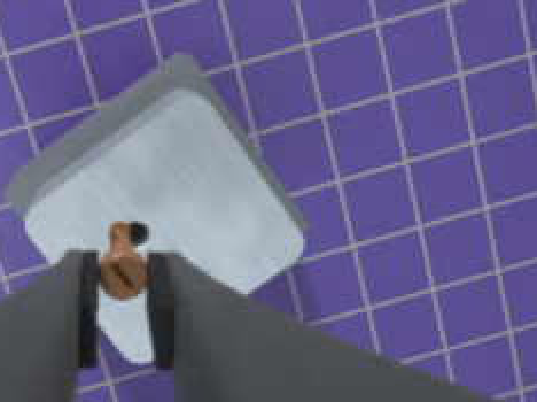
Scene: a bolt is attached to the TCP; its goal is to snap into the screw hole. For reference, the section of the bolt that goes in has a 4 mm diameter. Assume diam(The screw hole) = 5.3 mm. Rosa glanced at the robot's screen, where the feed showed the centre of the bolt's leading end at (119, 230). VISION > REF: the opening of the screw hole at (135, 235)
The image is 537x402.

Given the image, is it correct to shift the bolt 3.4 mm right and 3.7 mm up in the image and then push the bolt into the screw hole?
Not yet. That move goes the wrong way. Shift the bolt 3.4 mm right and 3.7 mm down in the image. Then slide it straight in.
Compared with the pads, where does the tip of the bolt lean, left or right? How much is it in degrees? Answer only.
0°
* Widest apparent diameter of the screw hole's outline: 26 px
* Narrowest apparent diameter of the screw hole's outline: 25 px
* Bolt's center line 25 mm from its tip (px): (123, 272)
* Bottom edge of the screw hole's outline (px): (135, 248)
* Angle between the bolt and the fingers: 0°
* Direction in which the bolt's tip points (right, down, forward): [-0.05, -0.20, 0.98]
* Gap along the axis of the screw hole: 9.6 mm
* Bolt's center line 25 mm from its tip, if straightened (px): (122, 272)
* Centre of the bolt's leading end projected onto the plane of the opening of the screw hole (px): (118, 218)
